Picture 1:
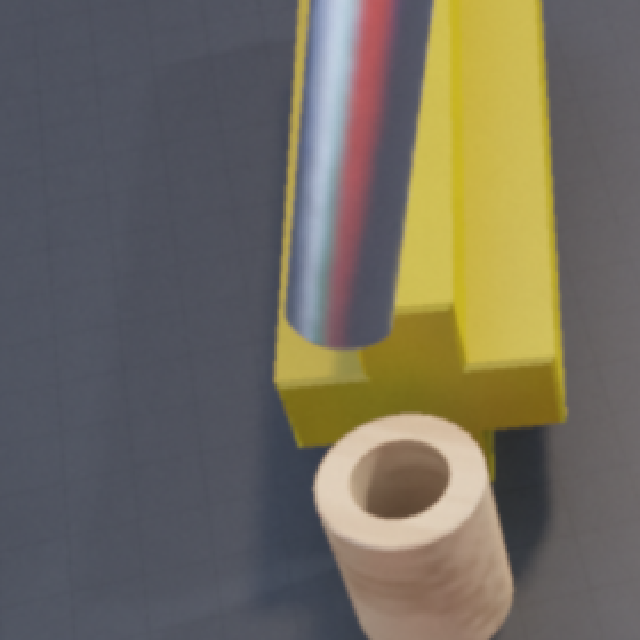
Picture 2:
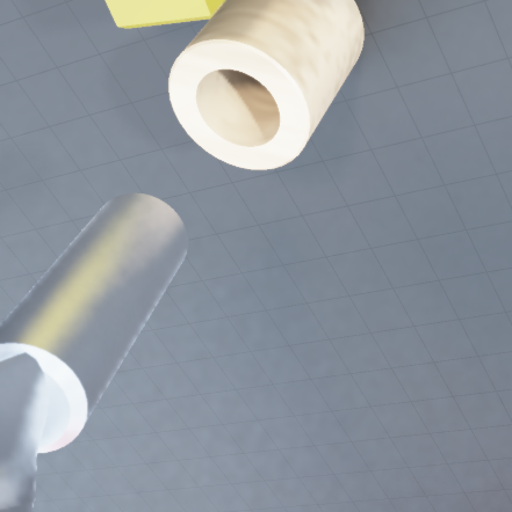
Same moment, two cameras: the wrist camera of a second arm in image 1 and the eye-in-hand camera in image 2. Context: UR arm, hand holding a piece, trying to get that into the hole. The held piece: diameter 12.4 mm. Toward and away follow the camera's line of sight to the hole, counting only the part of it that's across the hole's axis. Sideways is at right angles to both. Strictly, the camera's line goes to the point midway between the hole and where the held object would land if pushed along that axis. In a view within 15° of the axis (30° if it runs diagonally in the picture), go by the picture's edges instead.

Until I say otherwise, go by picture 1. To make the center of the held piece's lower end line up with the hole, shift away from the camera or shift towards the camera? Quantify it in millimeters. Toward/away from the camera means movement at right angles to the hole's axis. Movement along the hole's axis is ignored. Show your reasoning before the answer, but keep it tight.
Picture 1: leading end at (338, 326), hole at (399, 478)
Picture 2: leading end at (143, 234), hole at (237, 108)
Let g be the gap along the axis, d the offset away from picture 1's camera, and s the offset to the right in picture 1
s ≈ -1.8 mm
In picture 1 it looks 18.9 mm out along the axis: 0.64 g + 0.77 d = 18.9
In picture 2 it looks 20.9 mm out along the axis: 0.65 g - 0.34 d - 0.68 s = 20.9
Solving: g = 30.0 mm, d = -0.4 mm
=> away, 0.4 mm

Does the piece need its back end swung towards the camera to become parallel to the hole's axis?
yes

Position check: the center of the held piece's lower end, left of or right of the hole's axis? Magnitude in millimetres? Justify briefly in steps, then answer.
Leading end at (338, 326), hole at (399, 478)
Gap along the axis ≈ 30.1 mm
Pushed straight in, it lands at (387, 484)
Its miss has a component of 13.5 px left
Scale that way ≈ 7.72 px/mm
Offset = 13.5 / 7.72 = 1.7 mm
=> left, 1.7 mm
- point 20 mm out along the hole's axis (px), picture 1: (369, 377)
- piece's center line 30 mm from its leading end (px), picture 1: (362, 88)
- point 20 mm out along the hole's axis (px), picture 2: (183, 185)
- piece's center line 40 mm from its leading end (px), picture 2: (38, 379)
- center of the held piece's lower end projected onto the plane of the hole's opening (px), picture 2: (230, 114)
